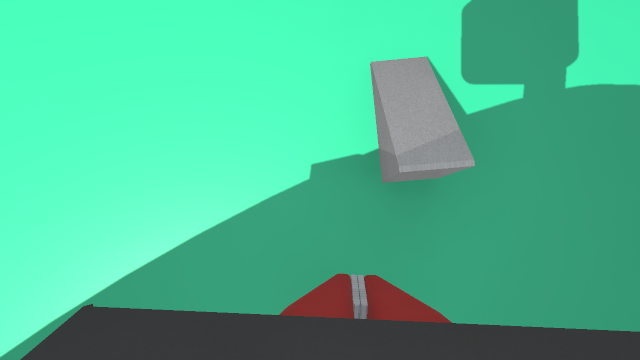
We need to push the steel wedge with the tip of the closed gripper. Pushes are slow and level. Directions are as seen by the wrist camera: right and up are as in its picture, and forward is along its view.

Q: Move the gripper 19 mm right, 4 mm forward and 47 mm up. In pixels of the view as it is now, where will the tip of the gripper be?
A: (406, 154)

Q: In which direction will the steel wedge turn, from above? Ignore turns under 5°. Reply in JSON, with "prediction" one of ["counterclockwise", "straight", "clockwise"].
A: {"prediction": "straight"}
